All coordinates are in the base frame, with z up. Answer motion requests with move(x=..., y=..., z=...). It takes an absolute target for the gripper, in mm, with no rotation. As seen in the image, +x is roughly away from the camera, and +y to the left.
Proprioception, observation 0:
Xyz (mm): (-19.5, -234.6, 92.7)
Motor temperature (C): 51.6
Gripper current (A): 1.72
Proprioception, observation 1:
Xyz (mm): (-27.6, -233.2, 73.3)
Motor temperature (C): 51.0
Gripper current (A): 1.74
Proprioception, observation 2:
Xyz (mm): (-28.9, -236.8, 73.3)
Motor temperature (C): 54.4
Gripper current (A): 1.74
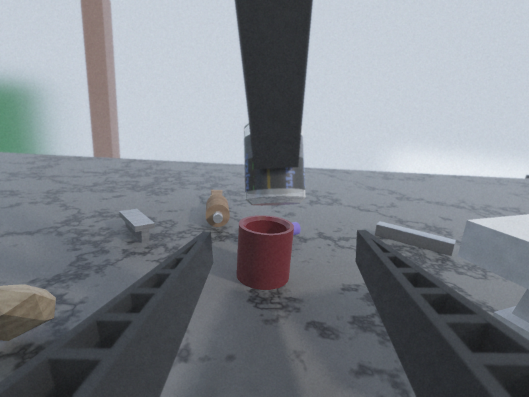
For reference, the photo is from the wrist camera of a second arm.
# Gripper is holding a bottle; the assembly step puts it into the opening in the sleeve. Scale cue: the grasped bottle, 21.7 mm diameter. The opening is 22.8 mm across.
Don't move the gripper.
move(x=-28.9, y=-236.8, z=73.3)
